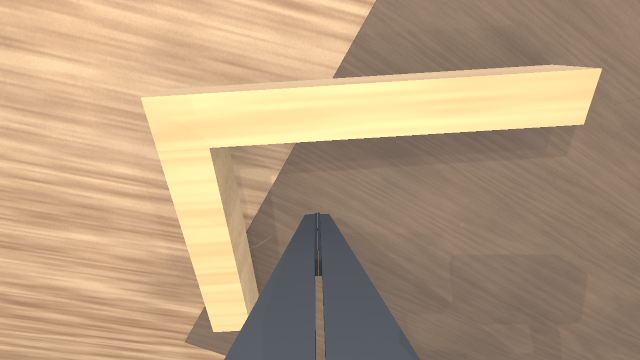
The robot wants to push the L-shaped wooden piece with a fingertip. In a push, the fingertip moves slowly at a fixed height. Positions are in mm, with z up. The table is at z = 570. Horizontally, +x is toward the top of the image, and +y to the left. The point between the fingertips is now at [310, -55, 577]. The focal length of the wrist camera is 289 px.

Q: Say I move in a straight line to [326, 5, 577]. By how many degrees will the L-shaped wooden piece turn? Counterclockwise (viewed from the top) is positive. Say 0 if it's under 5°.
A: -12

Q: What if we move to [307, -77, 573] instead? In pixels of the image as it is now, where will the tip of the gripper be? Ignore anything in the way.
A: [362, 219]
